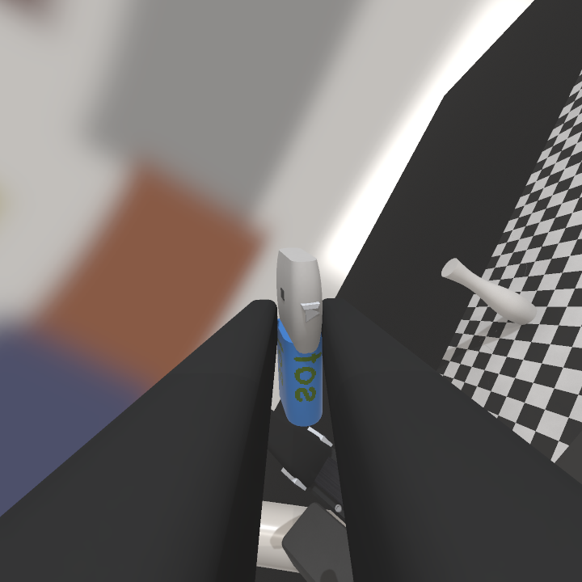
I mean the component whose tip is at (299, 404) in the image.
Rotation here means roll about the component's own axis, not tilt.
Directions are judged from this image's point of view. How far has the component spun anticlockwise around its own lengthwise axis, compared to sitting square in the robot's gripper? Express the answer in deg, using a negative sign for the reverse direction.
14.2
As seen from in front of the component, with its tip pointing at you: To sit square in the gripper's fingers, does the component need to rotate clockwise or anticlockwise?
anticlockwise
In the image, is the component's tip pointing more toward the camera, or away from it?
away
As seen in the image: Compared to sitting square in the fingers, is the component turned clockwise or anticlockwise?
anticlockwise
